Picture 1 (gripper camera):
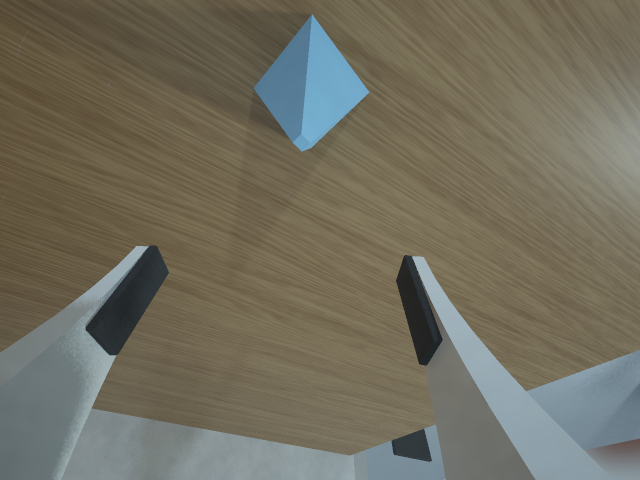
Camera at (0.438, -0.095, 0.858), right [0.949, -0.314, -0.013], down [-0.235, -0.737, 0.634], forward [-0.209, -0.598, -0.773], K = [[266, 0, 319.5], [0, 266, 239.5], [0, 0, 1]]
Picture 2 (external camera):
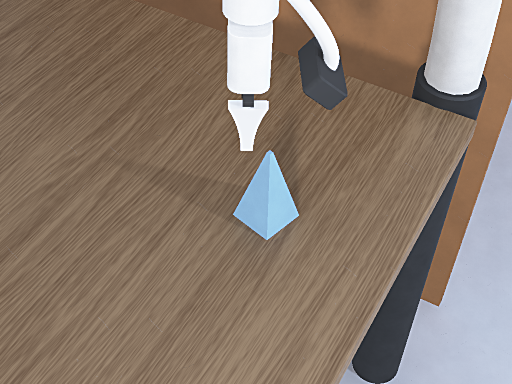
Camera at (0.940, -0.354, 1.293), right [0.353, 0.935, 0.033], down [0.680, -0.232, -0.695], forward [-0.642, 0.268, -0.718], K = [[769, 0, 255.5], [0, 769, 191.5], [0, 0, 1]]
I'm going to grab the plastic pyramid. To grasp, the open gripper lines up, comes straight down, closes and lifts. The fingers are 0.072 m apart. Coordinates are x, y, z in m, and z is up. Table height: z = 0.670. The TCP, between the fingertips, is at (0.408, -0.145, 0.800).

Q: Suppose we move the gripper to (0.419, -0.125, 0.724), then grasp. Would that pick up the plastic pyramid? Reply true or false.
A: true
